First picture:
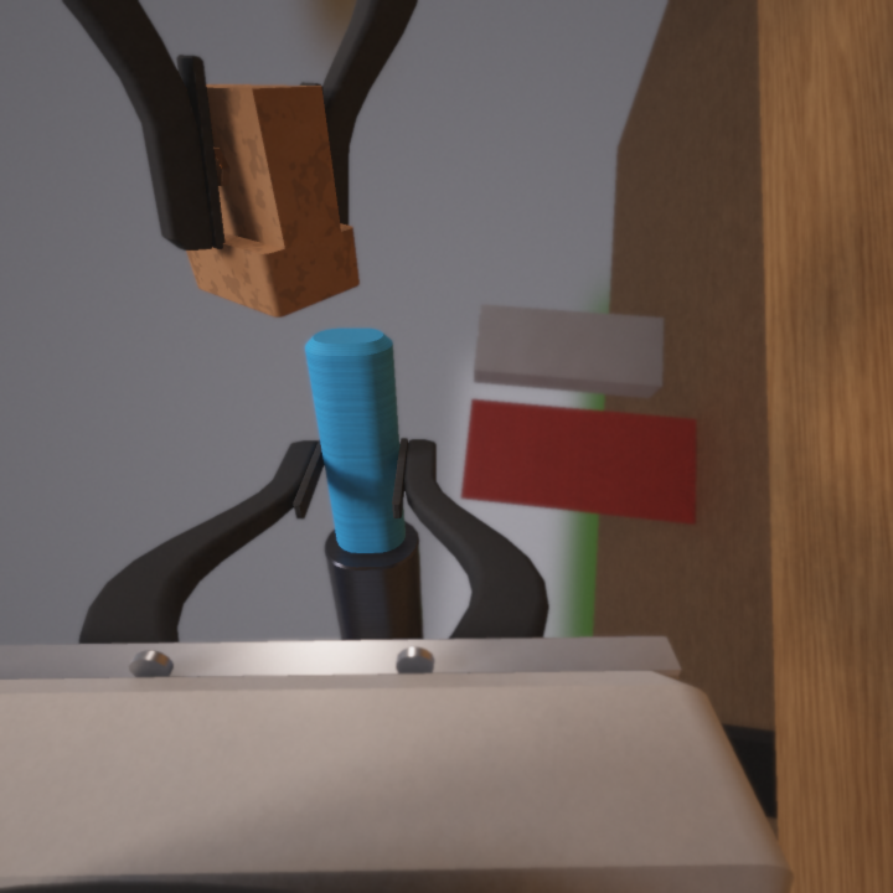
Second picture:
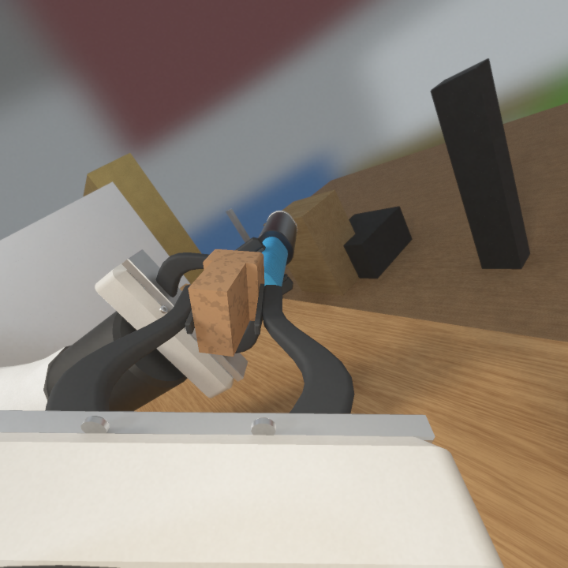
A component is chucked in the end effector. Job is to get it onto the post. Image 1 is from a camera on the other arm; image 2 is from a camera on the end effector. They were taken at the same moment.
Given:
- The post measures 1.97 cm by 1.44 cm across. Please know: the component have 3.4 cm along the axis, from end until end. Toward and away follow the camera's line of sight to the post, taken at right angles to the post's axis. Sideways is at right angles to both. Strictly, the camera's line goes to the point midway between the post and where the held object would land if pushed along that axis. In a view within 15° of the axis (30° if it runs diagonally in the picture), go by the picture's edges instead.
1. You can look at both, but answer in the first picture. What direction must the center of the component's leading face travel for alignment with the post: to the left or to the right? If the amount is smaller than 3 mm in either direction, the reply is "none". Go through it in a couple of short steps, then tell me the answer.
Leading end at [279, 286], post at [348, 335]
Gap along the axis ≈ 10.7 mm
Pushed straight on, it lands at [288, 335]
Its miss has a component of 59.0 px to the left
Scale that way ≈ 4.59 px/mm
Offset = 59.0 / 4.59 = 12.9 mm
Answer: right
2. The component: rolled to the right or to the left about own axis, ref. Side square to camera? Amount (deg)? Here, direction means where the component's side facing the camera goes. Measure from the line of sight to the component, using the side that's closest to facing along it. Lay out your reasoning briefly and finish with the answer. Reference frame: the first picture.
Across its leading end, its midline runs from [234, 303] to [319, 272]
Square to the camera, that would run from [224, 293] to [332, 280]
So it's rolled about 34° to the right
Answer: right, 34°
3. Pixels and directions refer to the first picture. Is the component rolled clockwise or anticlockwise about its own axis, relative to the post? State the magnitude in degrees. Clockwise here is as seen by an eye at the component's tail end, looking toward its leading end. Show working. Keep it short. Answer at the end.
Across its leading end, its midline runs from [234, 303] to [319, 272]
Matched to the post, that would run from [265, 307] to [292, 269]
So it's rolled about 37° clockwise
Answer: clockwise, 37°
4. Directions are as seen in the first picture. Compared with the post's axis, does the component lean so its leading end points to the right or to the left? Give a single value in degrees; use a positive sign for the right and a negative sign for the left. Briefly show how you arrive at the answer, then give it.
Leading end at [279, 286]
30 mm back along its center line: [241, 115]
If it were straight, that would be at [248, 114]
The difference has a component of 5.7 px to the left
At about 6.0 px/mm, that's 5.7 / 6.0 = 1.0 mm
Its tail end leans asin(1.0 / 30) = 2° that way, so its leading end points to the right
Answer: 2
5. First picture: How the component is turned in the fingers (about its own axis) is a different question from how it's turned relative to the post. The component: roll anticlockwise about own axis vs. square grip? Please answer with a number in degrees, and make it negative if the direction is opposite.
0
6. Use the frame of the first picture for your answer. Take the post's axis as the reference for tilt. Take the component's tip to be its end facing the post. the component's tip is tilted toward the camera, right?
no
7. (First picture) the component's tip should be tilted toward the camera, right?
yes
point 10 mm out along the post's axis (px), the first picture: [343, 289]
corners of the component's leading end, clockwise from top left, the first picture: [195, 288], [280, 261], [363, 284], [278, 319]
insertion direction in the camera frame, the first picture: [0.01, 0.85, 0.53]
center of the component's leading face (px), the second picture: [240, 278]
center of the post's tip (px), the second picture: [262, 290]
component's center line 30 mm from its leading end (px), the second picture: [216, 317]
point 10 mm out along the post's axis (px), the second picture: [258, 300]
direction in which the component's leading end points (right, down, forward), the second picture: [0.17, -0.48, 0.86]
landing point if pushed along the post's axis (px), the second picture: [245, 269]
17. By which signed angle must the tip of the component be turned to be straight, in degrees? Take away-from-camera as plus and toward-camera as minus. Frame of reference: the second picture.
+5°
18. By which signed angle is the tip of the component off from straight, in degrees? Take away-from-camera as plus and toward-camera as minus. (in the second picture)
-5°
